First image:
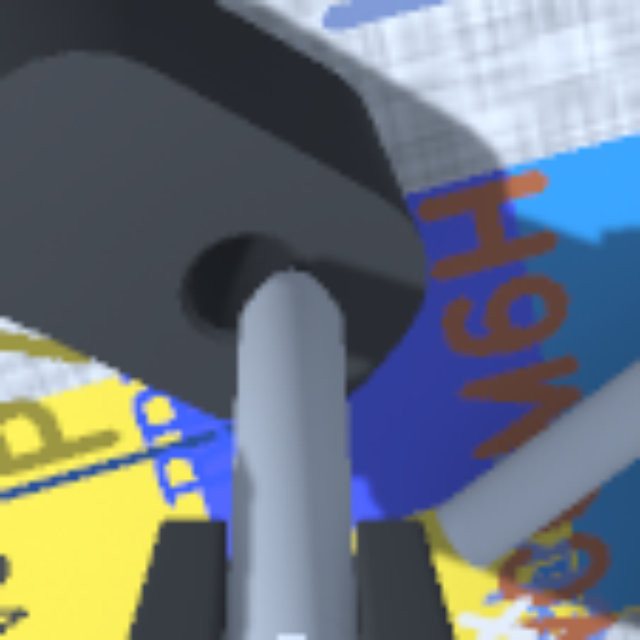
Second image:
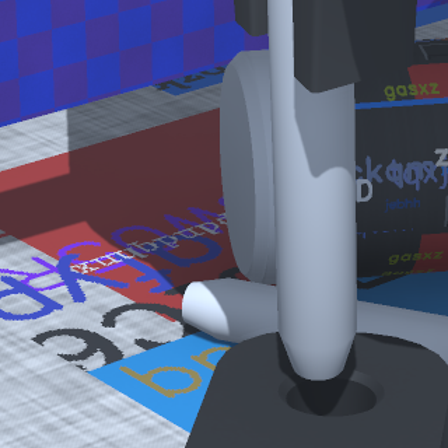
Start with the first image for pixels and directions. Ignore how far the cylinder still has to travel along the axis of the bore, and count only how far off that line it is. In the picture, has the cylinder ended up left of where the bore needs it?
No
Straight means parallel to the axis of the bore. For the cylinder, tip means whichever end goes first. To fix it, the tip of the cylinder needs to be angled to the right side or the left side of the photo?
It needs to be angled to the left side.
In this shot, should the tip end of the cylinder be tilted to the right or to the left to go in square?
It should be tilted to the left.
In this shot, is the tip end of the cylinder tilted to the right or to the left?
It's tilted to the right.
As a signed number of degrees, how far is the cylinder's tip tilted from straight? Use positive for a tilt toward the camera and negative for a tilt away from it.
-8°
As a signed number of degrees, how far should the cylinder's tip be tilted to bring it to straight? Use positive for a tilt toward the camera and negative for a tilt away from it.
+8°
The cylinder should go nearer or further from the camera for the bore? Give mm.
Nearer, 1.4 mm.
